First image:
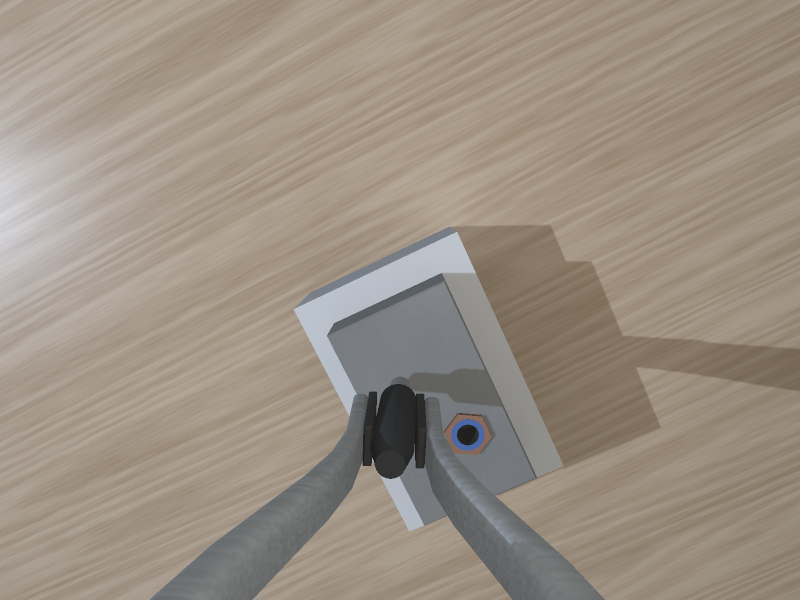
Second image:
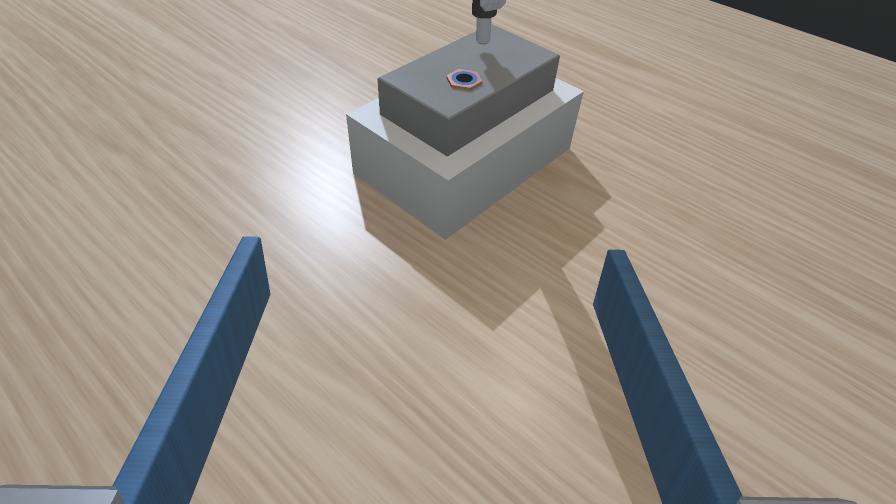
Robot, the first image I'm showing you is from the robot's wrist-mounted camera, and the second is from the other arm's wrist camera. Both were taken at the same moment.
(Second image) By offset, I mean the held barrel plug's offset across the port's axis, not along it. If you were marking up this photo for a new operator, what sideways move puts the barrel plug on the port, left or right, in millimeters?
Left, 5.8 mm
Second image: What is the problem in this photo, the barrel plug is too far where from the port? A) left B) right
B
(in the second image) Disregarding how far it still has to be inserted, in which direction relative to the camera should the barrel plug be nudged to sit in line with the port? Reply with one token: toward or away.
toward
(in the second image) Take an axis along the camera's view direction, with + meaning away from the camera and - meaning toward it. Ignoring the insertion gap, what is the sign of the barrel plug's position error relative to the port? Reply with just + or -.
+
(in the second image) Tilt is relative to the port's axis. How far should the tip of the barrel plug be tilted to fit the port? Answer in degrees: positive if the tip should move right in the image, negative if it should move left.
-2°
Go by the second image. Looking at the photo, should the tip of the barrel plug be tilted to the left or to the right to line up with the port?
To the left.
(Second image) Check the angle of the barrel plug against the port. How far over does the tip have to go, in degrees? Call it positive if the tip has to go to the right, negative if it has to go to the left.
-2°
